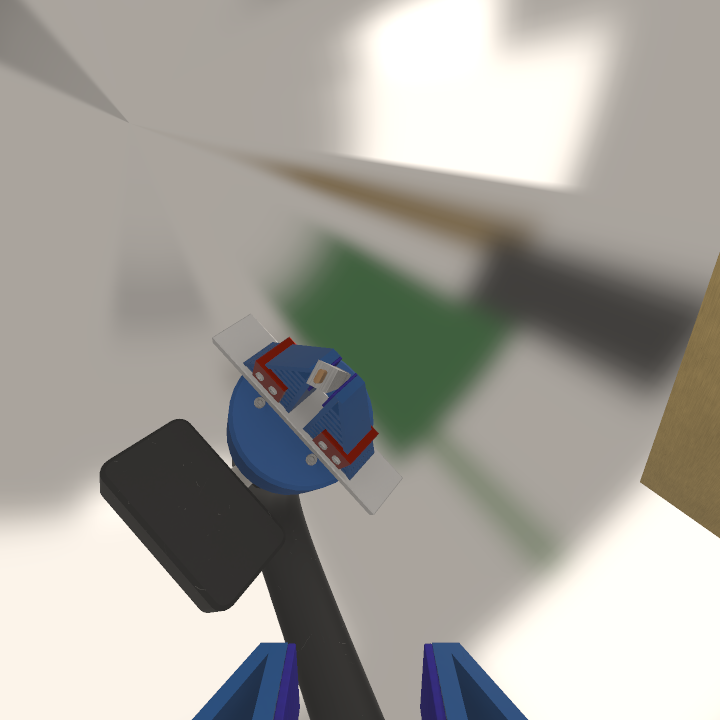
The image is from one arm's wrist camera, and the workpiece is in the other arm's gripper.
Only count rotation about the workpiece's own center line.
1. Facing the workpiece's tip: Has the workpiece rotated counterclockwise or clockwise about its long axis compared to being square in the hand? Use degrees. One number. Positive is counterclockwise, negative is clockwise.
19
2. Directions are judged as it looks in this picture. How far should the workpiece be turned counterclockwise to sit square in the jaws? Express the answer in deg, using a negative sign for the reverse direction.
-19
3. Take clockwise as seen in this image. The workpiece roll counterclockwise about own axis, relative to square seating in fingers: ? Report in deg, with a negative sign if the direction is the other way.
19
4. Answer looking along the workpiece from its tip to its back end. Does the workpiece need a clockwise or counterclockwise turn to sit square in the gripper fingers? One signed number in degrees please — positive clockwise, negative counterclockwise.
19
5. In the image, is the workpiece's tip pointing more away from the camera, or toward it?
Toward
